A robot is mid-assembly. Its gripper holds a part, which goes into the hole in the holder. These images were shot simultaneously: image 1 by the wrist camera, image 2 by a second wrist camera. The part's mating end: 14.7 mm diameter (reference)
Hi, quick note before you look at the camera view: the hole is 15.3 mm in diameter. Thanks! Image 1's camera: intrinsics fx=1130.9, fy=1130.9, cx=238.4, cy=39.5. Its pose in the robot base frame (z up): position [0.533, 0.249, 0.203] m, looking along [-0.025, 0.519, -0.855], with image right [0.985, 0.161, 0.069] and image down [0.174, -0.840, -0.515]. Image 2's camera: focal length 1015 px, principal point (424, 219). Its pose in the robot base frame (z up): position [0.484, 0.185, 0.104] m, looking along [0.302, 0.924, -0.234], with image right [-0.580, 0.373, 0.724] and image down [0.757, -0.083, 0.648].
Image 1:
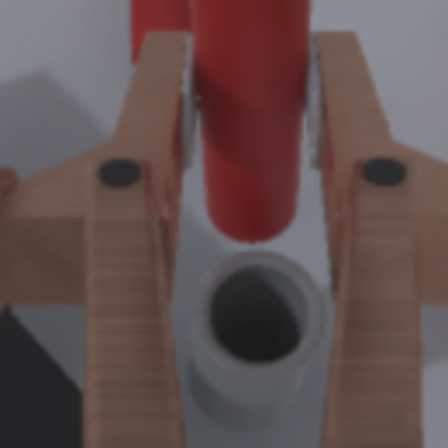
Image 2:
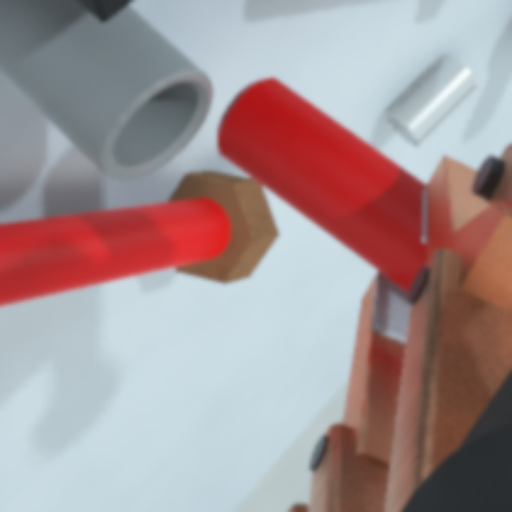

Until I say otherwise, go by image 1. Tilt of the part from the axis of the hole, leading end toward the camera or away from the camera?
toward
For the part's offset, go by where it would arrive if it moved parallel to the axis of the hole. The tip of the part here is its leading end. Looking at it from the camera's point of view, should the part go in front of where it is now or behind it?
front
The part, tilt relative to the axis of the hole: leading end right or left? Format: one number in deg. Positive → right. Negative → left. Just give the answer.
5
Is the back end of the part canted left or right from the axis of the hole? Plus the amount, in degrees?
left, 5 degrees
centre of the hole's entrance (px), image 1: (260, 311)
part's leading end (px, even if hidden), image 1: (251, 205)
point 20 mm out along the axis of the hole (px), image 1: (272, 266)
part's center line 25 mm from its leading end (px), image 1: (251, 123)
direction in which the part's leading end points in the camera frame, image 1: [0.01, 0.58, 0.81]
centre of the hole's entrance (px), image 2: (160, 129)
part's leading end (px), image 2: (242, 112)
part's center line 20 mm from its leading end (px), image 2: (343, 185)
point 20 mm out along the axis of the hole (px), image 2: (258, 221)
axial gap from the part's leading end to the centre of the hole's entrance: 0.8 mm
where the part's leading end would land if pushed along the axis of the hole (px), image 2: (238, 109)
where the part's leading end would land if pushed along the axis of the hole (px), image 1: (251, 207)
